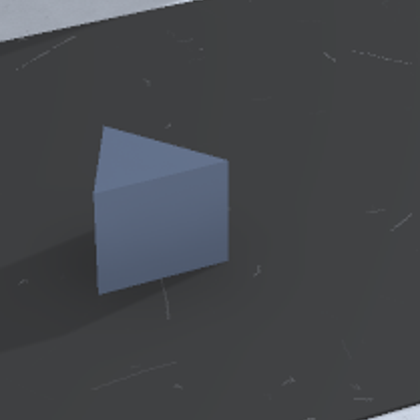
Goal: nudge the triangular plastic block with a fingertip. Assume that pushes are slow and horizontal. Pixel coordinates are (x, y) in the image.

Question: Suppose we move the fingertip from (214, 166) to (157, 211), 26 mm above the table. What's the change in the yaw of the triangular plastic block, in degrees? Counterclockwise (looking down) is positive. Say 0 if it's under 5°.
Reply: -56
